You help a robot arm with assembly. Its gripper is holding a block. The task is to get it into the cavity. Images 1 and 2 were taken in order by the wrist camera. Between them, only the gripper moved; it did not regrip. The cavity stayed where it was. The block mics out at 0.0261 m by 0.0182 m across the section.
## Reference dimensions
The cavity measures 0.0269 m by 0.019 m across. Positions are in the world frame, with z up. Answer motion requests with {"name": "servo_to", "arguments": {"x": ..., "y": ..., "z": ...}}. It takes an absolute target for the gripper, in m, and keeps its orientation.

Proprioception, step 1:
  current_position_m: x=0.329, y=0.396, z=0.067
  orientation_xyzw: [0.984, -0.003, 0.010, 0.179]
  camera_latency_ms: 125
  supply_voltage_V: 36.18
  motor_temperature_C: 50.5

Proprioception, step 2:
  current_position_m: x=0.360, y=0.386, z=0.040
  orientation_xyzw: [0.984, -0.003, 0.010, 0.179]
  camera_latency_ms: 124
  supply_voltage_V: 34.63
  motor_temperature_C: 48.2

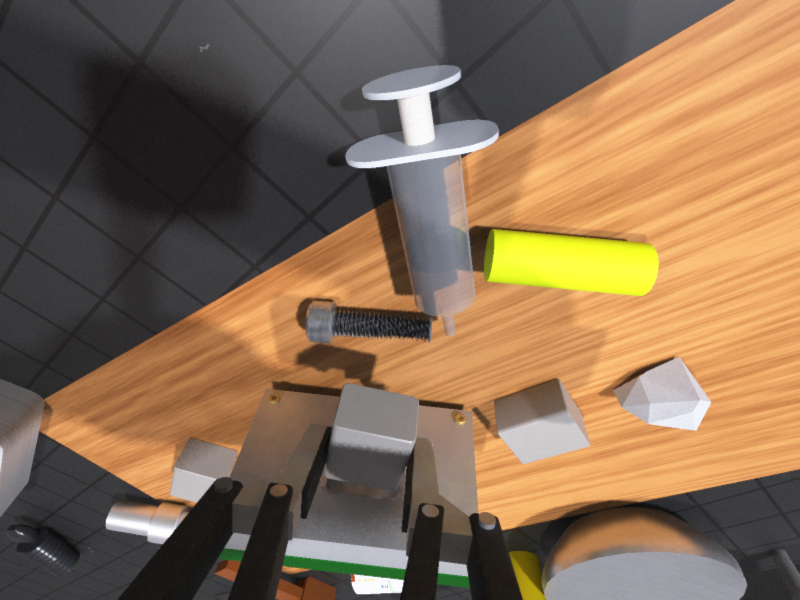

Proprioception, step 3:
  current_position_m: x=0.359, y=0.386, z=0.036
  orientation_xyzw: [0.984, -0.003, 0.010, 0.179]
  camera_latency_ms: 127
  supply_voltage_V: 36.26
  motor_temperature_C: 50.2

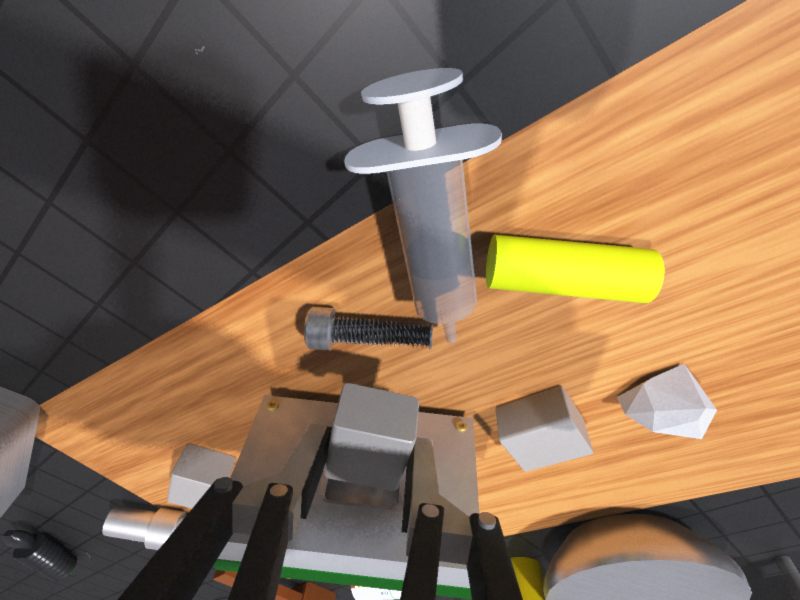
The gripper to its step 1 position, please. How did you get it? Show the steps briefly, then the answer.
Now at x=0.359, y=0.386, z=0.036
Move by x=-0.030, y=0.010, z=0.031
x: 0.359 - 0.030 = 0.329
y: 0.386 + 0.010 = 0.396
z: 0.036 + 0.031 = 0.067
Final answer: {"name": "servo_to", "arguments": {"x": 0.329, "y": 0.396, "z": 0.067}}
